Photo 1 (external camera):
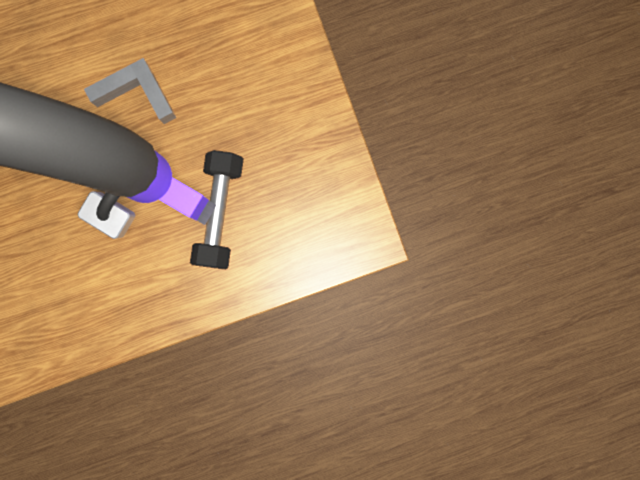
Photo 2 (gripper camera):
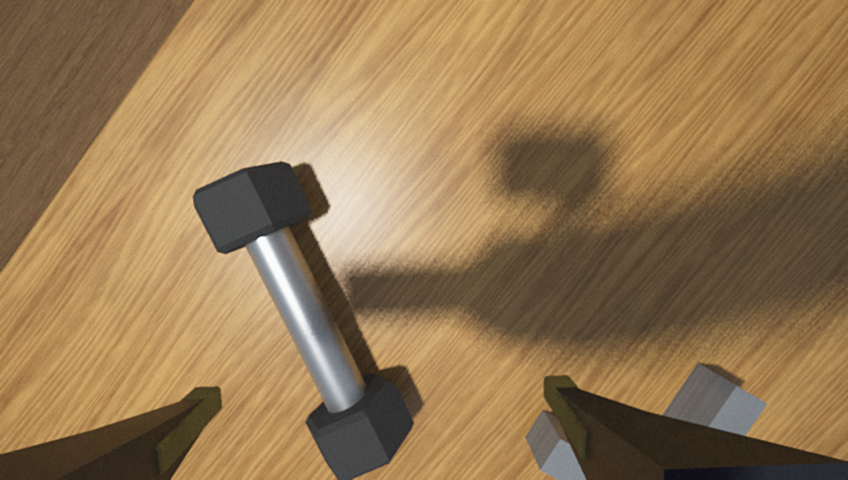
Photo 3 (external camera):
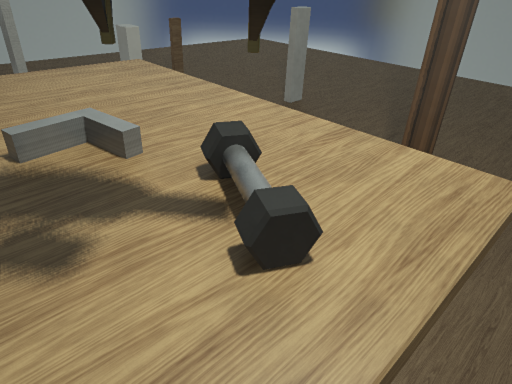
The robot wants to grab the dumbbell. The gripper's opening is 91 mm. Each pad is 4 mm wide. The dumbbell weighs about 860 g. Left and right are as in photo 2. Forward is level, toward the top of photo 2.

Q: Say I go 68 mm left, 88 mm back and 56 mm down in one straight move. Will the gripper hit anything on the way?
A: No.
